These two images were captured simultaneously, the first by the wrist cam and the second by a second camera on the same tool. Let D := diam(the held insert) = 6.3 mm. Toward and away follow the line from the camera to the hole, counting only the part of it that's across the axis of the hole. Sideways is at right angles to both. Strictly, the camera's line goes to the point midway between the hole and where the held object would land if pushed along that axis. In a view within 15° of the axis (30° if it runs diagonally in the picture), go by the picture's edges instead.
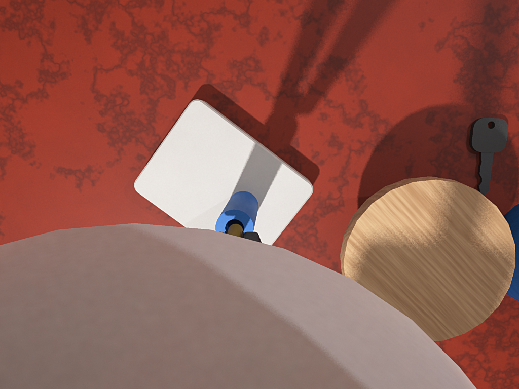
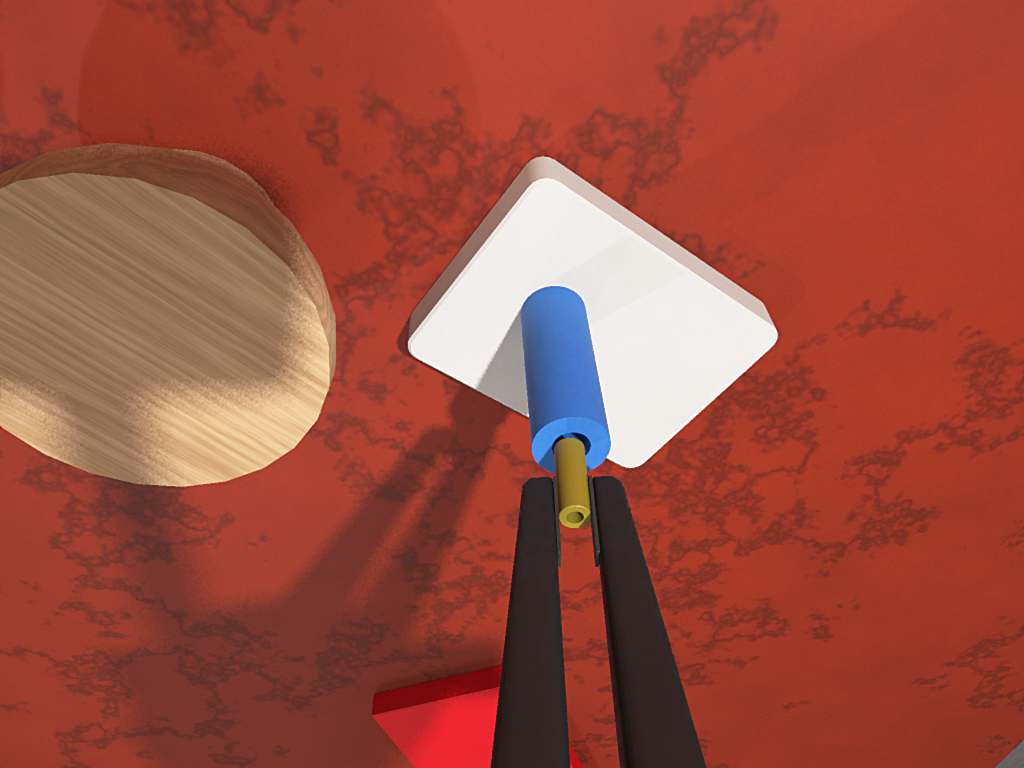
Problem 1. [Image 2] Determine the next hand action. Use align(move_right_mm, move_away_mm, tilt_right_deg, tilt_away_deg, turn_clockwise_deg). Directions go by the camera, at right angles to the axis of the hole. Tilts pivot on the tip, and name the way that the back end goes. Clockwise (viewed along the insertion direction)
align(0.5, 0.9, 2, 1, 0)

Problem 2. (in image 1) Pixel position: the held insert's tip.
[235, 231]

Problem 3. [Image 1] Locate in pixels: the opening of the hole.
[234, 228]

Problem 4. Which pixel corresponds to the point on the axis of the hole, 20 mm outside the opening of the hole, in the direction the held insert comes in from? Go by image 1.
[229, 241]

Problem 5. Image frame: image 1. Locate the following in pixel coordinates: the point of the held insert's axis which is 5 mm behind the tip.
[234, 234]

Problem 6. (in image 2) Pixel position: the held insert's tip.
[569, 449]

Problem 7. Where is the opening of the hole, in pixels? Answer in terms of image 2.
[571, 446]

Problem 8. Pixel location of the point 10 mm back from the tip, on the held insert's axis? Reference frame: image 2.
[572, 483]

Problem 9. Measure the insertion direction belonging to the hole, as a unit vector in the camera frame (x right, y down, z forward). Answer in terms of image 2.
[-0.04, -0.63, 0.78]

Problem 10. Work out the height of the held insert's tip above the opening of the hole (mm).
2 mm

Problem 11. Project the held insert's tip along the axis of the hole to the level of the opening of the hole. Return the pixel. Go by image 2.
[568, 444]

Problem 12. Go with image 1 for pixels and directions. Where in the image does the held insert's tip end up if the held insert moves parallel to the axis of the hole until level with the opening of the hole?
[235, 230]
